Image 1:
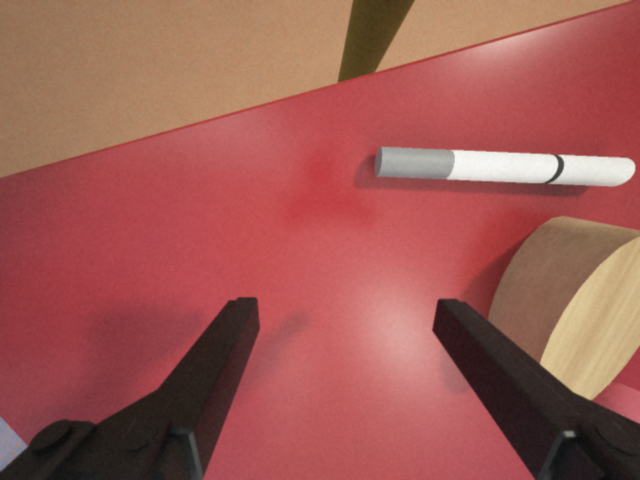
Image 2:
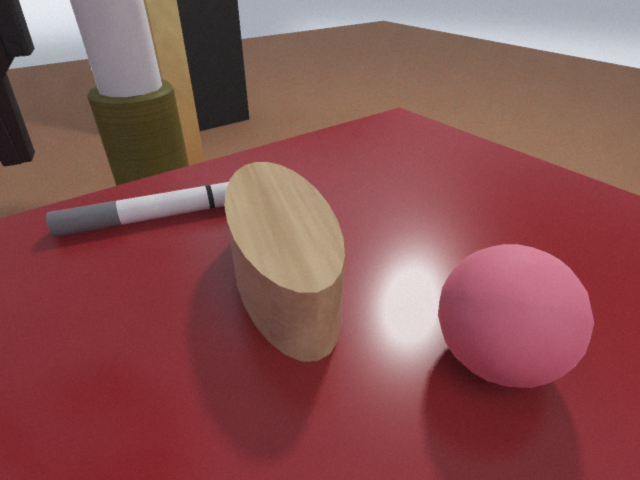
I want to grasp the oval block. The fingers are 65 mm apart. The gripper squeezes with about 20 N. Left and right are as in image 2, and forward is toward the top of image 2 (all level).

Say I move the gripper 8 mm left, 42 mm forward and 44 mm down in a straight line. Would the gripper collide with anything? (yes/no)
no
